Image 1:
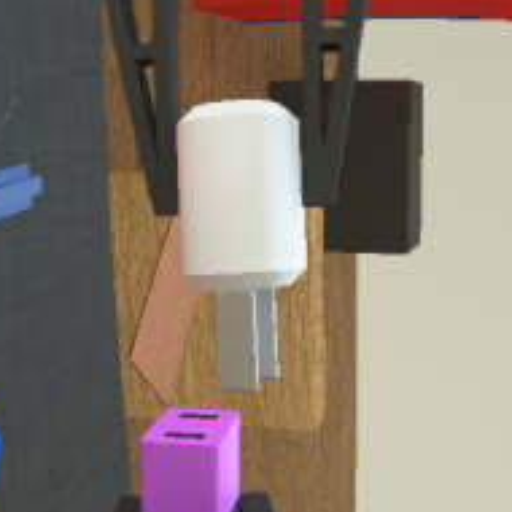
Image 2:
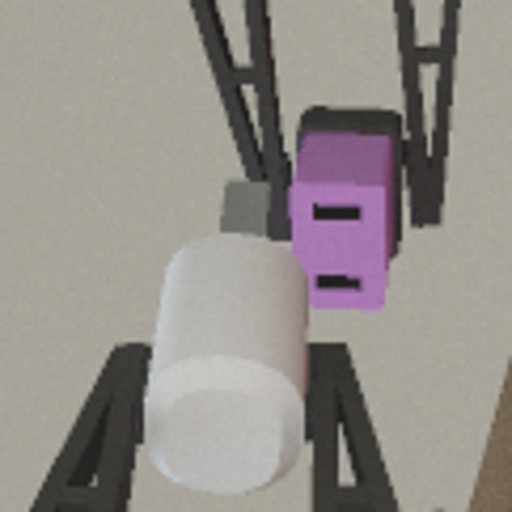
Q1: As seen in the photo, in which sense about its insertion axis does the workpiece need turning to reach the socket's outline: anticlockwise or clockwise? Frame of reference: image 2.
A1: anticlockwise
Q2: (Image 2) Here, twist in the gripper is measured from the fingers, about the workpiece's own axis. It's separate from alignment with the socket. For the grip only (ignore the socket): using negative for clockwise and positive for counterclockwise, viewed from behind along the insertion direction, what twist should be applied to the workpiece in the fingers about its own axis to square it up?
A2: 7°
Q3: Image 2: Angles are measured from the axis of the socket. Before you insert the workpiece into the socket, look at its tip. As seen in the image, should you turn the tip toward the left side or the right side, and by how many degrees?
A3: The right side, 6 degrees
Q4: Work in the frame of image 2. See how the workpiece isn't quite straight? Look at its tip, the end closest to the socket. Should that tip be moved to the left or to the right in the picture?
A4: Right
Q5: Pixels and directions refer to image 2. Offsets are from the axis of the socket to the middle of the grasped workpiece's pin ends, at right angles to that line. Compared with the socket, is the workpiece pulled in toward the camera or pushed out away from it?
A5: Pulled in
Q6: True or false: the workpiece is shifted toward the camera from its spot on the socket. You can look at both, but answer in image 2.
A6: True
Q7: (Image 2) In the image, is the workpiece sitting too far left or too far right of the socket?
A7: Left
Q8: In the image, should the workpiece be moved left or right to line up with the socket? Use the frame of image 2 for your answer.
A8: Right
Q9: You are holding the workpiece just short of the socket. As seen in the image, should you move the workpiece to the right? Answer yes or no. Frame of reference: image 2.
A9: Yes
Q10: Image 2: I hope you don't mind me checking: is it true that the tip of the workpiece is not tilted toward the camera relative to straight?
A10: No
